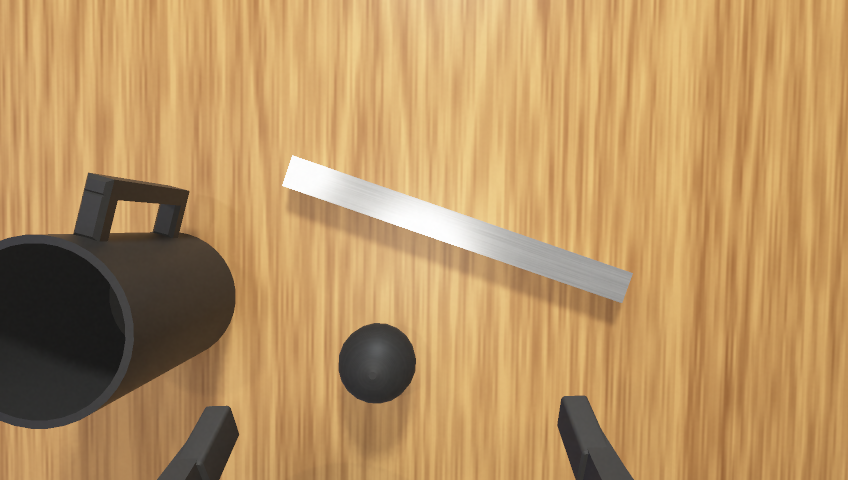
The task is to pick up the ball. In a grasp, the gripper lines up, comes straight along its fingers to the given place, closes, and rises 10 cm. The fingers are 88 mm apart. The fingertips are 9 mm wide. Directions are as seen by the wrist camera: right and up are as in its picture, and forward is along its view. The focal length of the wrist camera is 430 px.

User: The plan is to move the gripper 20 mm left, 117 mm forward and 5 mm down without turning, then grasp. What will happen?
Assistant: It slips out as the fingers close.

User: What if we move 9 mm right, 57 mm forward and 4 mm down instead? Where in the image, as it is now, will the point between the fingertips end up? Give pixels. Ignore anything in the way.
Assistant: [427, 368]

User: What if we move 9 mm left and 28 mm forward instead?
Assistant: [375, 381]

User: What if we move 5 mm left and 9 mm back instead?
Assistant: [376, 430]

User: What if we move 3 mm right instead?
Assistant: [407, 415]
